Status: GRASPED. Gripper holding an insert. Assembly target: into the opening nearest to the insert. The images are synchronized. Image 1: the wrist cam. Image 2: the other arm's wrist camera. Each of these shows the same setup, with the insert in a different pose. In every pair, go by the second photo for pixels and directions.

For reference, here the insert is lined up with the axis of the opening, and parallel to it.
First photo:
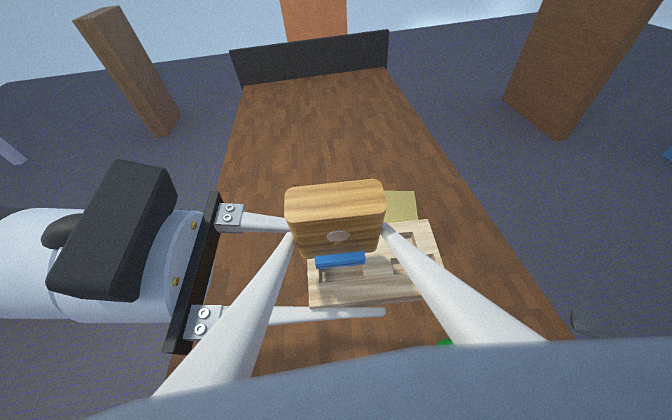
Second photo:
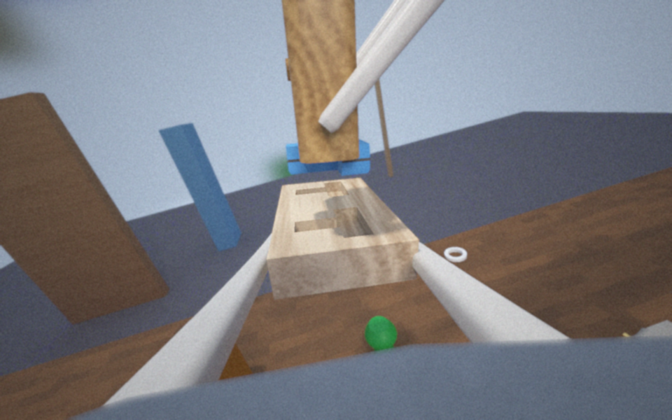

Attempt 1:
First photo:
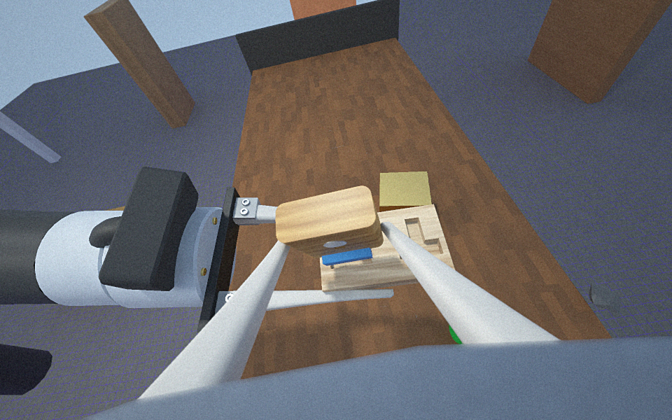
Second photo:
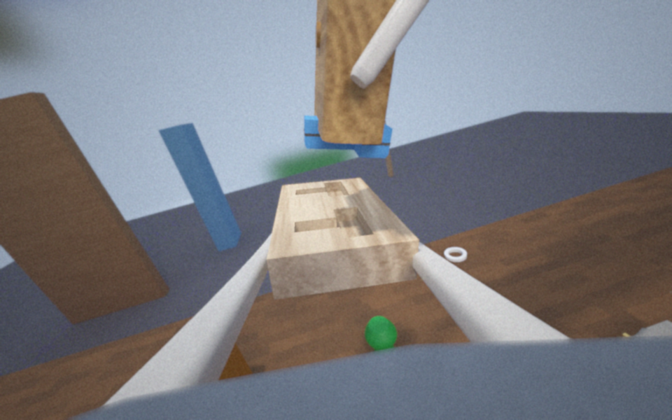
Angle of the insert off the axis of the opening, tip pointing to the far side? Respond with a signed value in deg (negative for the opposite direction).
7
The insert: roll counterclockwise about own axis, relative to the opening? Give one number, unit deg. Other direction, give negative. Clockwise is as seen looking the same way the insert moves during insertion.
0
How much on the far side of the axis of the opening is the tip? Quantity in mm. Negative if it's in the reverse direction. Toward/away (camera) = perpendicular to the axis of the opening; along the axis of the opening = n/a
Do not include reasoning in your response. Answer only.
1.0
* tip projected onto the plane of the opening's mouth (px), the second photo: x=345, y=220
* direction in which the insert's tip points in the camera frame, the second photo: [-0.07, 0.88, 0.48]

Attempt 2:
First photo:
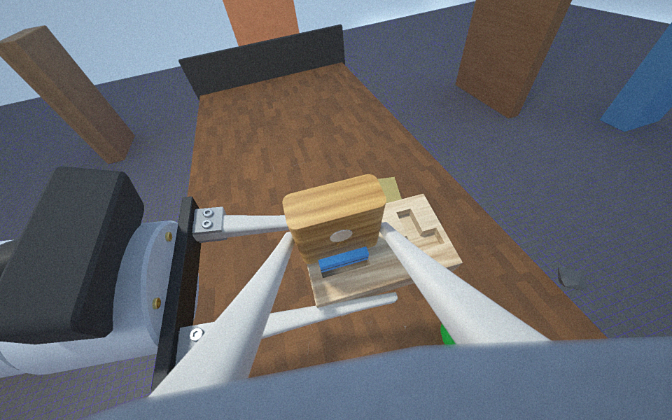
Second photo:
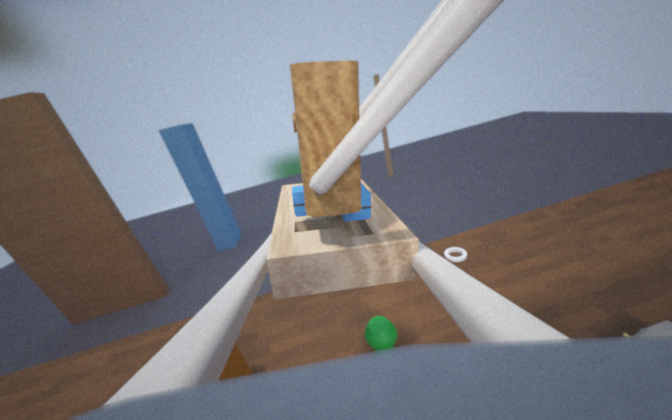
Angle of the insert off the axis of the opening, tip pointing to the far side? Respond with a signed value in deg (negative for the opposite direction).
1
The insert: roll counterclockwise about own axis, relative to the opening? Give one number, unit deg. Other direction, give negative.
0
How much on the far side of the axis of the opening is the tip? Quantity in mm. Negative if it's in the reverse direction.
-0.6
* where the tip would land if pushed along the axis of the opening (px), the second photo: x=330, y=223
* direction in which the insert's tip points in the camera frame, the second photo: [0.06, 0.93, 0.38]

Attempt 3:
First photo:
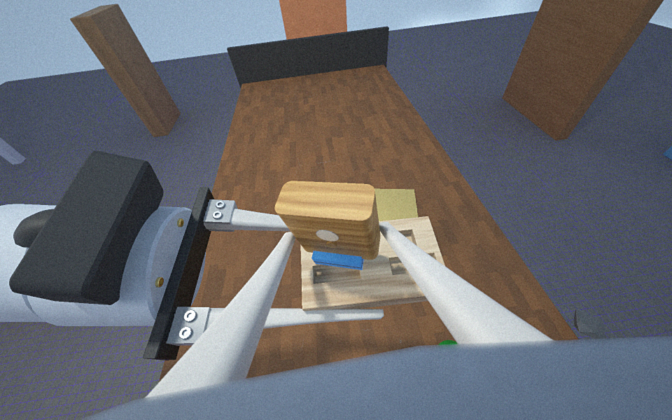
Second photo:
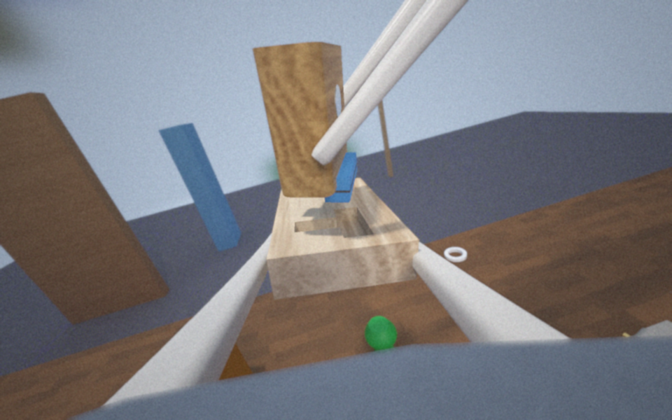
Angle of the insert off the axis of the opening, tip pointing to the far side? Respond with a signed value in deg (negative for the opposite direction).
9
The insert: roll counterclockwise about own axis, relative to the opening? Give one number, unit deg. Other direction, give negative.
-18
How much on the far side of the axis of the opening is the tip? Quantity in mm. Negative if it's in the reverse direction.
5.3
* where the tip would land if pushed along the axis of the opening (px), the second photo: x=324, y=218
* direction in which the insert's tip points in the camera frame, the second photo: [0.08, 0.86, 0.51]

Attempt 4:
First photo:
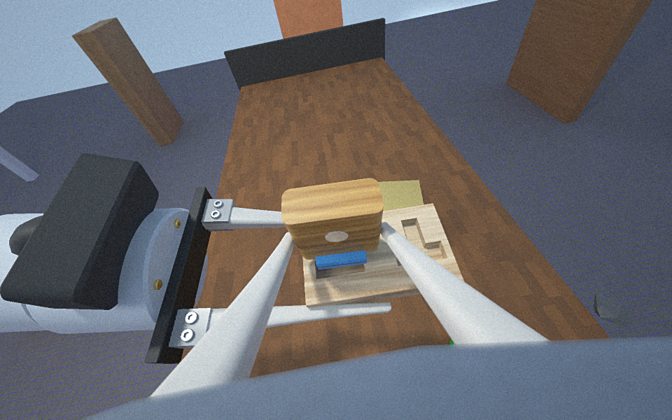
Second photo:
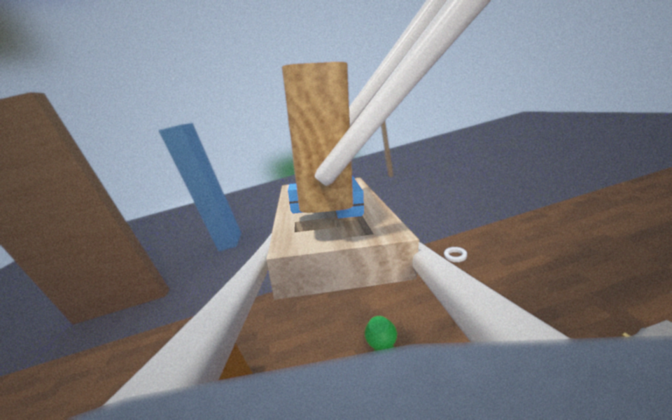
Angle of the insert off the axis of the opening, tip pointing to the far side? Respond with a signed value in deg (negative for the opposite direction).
0
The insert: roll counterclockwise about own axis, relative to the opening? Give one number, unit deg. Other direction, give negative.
-2
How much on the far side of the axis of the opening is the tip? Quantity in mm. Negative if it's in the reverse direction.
2.1
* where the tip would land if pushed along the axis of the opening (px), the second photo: x=325, y=221
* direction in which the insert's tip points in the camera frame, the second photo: [0.06, 0.93, 0.37]
